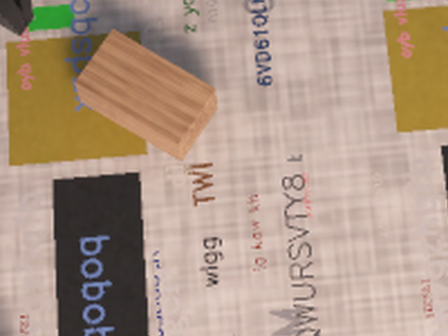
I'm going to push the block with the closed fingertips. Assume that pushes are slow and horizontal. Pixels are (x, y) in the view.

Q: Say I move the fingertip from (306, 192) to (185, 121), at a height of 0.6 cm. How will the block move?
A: It slides along with almost no turn.
